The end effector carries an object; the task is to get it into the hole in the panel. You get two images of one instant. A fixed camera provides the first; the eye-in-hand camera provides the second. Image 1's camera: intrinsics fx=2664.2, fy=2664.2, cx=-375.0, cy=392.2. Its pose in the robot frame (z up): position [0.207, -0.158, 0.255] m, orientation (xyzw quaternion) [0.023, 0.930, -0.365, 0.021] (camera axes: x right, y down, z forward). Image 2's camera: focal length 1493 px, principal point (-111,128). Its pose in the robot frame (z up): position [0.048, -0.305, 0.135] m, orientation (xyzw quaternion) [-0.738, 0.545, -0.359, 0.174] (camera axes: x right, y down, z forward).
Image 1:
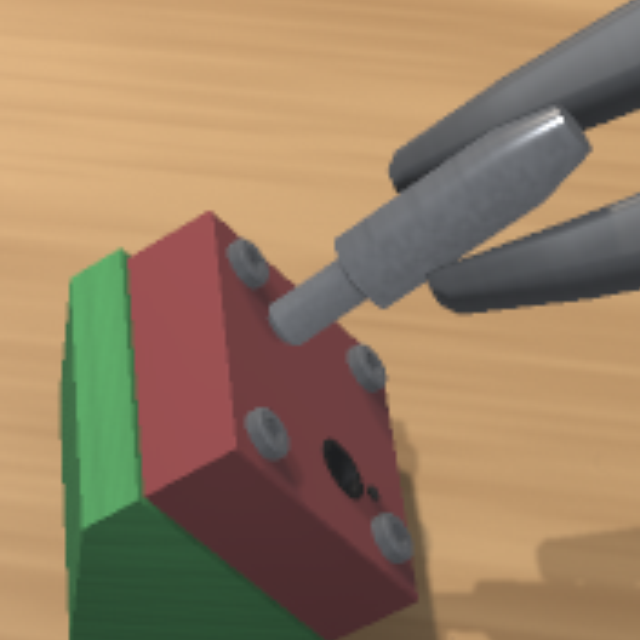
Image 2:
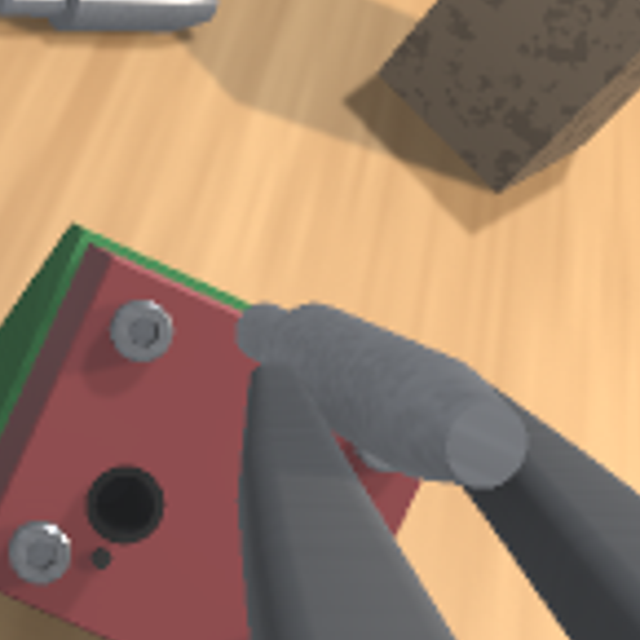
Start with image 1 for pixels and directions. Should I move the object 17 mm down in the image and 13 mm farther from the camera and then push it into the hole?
Not yet. Swing the object's tail end 5° down in the image and 5° closer to the camera, pivoting on its leading end. Then make that move, and slide it straight in.
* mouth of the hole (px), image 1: (342,469)
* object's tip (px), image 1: (279,329)
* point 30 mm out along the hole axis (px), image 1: (575,350)
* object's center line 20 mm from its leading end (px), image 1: (430,226)
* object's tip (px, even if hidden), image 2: (259,329)
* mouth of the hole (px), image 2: (125,504)
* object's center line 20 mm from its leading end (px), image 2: (361,381)
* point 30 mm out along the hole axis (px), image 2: (204,612)
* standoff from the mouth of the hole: 7 mm
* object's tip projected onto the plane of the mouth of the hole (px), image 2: (238,318)
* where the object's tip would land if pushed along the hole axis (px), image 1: (228,357)

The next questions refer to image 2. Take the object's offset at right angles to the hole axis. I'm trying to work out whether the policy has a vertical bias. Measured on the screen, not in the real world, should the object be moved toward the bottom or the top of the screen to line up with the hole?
Bottom

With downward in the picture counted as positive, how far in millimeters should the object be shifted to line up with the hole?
+18 mm

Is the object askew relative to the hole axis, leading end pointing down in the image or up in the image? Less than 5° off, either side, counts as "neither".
neither

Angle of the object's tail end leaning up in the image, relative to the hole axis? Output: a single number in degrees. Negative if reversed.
-3
